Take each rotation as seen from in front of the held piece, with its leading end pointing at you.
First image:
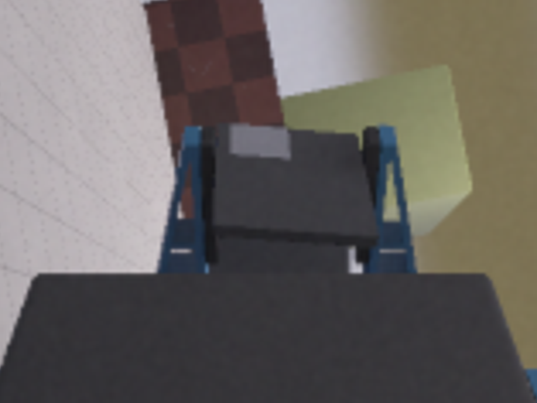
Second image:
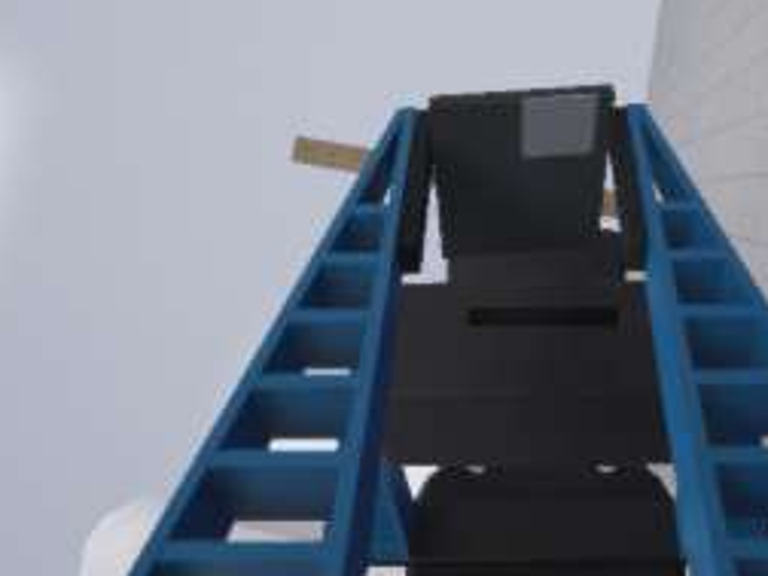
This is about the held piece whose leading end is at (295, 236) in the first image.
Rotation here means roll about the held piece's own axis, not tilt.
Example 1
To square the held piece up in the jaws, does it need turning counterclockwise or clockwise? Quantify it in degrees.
counterclockwise, 6°
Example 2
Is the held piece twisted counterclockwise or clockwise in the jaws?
clockwise
